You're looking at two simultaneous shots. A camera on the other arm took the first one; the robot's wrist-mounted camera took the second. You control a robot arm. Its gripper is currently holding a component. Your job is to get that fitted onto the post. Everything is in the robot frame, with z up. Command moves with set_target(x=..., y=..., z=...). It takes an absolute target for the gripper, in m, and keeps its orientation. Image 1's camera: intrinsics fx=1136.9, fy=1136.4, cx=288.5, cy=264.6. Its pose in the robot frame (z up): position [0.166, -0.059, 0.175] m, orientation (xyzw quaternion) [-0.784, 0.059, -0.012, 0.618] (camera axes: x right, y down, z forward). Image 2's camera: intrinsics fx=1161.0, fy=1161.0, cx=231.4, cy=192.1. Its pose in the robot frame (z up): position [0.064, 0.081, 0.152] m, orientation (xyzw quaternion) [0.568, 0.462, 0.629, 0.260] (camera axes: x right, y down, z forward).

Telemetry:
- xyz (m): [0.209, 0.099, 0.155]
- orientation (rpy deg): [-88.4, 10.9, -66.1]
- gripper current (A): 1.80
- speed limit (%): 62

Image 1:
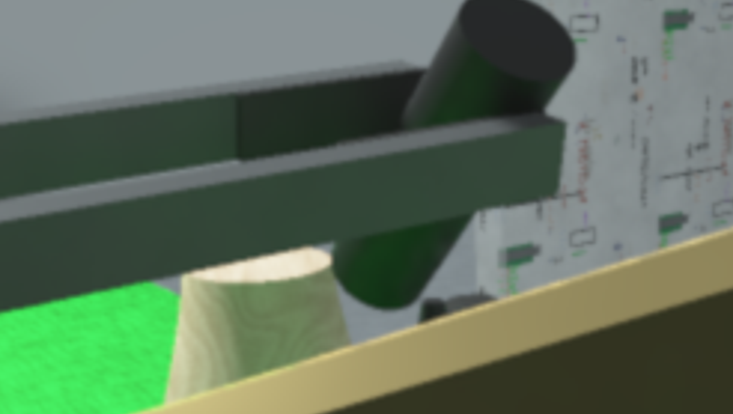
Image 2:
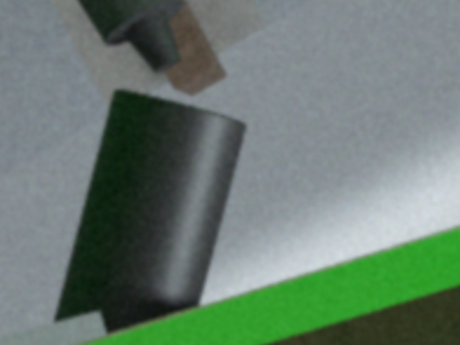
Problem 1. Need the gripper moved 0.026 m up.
set_target(x=0.209, y=0.099, z=0.181)
